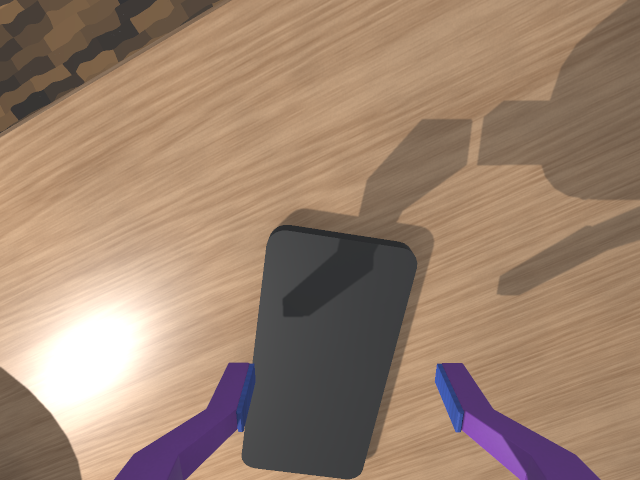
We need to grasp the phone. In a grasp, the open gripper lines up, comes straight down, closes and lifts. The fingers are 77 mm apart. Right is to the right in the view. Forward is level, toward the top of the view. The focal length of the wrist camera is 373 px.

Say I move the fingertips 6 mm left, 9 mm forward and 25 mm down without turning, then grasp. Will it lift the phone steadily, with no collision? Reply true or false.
true

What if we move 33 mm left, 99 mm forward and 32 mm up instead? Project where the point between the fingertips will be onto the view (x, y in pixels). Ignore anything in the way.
(233, 138)
